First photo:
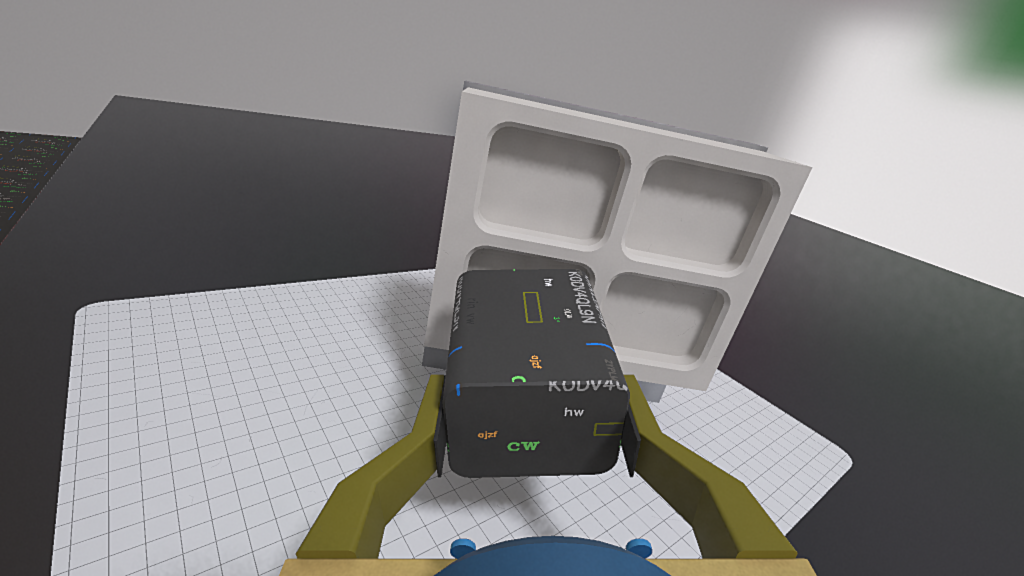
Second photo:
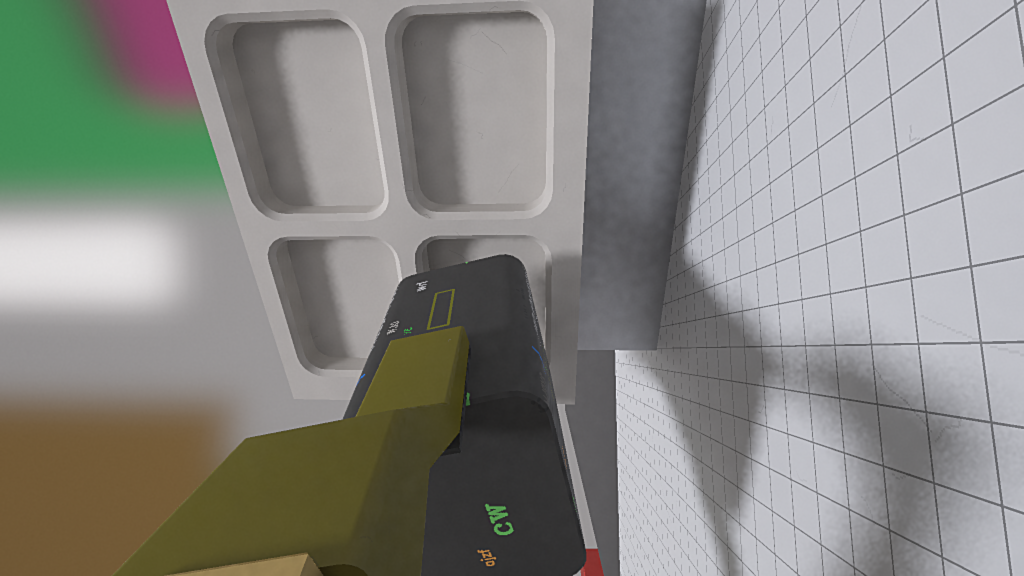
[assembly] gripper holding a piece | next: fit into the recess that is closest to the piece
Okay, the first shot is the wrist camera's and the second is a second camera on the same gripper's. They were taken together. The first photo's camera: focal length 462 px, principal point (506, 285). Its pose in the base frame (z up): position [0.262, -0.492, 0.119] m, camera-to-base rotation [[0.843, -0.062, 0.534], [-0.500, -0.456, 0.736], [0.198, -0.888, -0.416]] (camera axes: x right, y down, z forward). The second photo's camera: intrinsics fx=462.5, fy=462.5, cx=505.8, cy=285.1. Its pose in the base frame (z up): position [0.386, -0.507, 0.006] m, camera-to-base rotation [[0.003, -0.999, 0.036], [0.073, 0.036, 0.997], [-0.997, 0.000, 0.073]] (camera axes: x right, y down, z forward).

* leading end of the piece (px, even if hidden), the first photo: (522, 311)
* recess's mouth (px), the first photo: (523, 300)
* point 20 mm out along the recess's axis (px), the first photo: (526, 322)
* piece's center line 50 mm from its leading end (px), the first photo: (531, 394)
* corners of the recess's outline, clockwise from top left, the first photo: (471, 246), (595, 269), (570, 348), (456, 330)
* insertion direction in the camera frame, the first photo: [-0.01, -0.43, 0.90]
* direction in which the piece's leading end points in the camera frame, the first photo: [-0.03, -0.52, 0.85]
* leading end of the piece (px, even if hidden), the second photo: (477, 337)
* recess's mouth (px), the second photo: (485, 313)
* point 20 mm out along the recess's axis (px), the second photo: (479, 345)
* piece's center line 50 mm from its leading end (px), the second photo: (473, 449)
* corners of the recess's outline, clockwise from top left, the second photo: (417, 241), (546, 240), (545, 376), (435, 374)
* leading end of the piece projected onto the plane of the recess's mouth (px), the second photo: (482, 317)
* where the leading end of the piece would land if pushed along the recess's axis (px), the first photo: (521, 297)
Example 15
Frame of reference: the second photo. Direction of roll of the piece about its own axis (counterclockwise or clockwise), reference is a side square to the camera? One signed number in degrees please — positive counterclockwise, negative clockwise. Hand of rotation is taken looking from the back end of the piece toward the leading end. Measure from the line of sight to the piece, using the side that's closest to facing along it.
17
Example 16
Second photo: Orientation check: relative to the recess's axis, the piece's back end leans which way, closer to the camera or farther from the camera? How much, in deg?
closer, 3°
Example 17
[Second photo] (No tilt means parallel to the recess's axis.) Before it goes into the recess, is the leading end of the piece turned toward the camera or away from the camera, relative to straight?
away
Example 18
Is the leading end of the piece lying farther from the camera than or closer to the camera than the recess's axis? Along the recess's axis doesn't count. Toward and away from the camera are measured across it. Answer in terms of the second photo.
farther
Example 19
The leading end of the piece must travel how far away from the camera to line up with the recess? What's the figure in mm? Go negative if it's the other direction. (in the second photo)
-1.9
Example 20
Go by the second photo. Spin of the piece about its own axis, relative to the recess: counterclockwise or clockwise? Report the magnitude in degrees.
counterclockwise, 11°
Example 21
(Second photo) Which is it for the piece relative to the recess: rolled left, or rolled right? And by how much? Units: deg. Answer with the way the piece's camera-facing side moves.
left, 11°
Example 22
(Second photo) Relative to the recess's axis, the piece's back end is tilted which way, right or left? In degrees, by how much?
right, 5°
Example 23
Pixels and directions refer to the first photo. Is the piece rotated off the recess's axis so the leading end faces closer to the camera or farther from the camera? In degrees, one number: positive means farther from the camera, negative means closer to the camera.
-6
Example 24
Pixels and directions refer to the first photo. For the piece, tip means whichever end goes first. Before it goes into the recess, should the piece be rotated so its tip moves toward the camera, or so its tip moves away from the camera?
It should be rotated so its tip moves away from the camera.
